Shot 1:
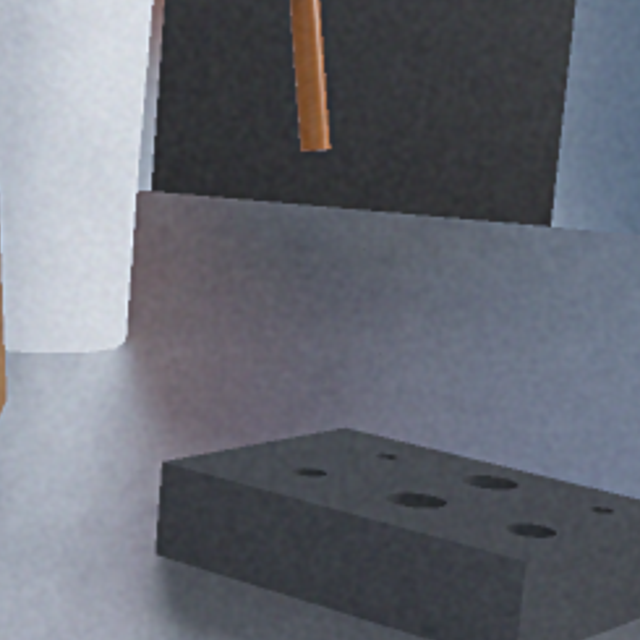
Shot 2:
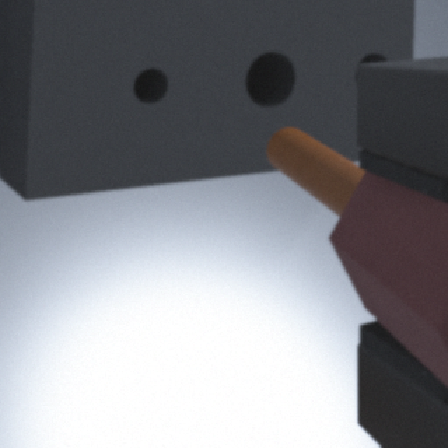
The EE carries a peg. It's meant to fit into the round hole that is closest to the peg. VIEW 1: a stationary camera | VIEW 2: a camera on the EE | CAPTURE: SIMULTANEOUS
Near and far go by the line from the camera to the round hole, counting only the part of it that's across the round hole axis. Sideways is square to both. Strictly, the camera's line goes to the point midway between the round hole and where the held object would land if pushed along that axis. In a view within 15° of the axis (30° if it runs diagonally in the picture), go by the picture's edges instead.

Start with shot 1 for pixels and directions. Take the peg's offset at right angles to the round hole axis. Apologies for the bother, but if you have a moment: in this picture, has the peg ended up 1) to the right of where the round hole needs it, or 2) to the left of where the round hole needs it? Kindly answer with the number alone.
2
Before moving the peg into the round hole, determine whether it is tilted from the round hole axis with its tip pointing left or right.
right
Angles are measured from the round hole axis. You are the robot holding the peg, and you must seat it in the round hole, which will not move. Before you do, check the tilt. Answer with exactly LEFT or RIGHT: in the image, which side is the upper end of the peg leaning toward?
LEFT
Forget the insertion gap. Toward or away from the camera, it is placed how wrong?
Too far away from the camera
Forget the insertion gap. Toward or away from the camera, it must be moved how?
Toward the camera
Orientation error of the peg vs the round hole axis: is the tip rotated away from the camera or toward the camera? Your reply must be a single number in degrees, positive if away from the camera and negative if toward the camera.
-5.6
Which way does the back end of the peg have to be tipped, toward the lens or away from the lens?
Toward the lens
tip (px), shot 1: (315, 150)
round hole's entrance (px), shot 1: (309, 472)
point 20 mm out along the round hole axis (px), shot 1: (316, 392)
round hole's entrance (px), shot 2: (151, 86)
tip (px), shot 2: (287, 149)
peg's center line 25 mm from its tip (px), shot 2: (344, 188)
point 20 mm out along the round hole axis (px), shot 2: (185, 97)
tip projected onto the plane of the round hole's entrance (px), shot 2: (122, 86)
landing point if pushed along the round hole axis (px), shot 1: (288, 466)
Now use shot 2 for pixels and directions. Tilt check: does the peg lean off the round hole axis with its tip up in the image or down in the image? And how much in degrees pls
up, 5.0 deg
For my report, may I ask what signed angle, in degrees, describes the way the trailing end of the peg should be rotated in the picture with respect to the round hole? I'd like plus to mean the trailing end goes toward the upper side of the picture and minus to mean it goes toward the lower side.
+5.0°
